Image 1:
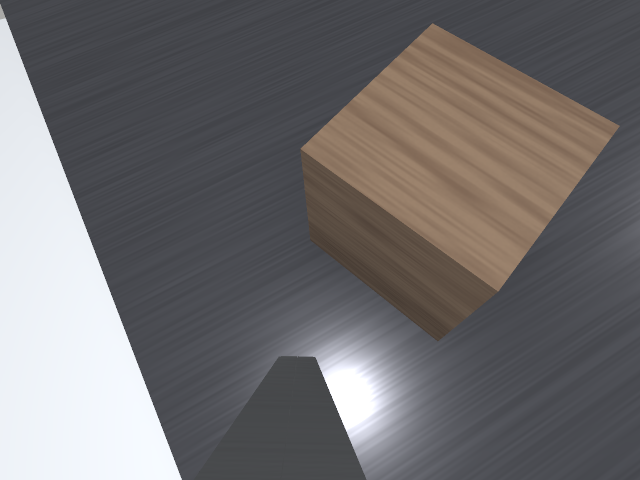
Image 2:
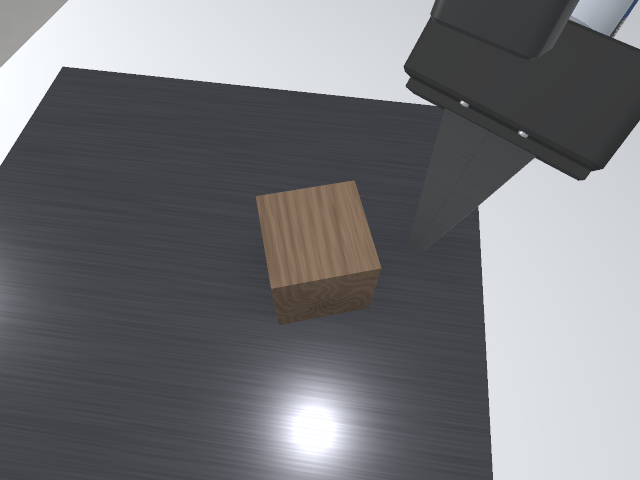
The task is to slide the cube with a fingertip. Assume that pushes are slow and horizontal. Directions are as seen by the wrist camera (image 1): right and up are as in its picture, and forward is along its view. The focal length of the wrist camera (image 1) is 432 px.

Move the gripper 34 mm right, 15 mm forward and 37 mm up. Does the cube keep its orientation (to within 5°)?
Yes.
